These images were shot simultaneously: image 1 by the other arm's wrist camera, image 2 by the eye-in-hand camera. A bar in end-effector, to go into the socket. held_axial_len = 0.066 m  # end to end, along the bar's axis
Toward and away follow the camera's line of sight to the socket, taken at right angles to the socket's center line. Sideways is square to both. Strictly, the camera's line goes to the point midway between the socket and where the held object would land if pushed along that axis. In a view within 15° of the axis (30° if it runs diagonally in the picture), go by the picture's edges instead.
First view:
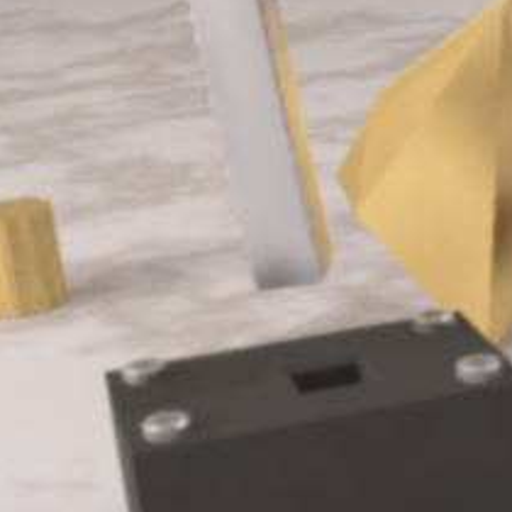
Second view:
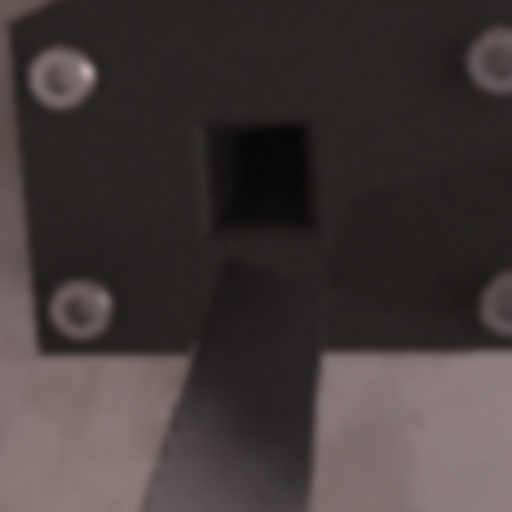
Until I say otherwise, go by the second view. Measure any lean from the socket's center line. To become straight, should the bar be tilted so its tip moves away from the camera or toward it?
It should be tilted so its tip moves toward the camera.
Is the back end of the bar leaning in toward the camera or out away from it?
toward
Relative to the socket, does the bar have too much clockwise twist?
Yes.
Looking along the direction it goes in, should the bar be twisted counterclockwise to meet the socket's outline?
Yes.
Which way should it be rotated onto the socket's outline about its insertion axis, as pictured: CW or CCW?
CCW
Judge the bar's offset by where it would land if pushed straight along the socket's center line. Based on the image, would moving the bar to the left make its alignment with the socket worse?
No
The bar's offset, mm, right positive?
6.5 mm
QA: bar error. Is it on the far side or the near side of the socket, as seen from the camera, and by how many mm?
Far side, 8.2 mm
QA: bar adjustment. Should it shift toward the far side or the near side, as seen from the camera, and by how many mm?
Near side, 8.2 mm
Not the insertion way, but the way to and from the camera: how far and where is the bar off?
8.2 mm too far from the camera
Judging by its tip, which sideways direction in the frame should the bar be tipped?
Right
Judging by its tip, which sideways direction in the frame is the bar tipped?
Left
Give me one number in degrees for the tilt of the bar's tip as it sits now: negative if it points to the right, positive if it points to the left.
+3°
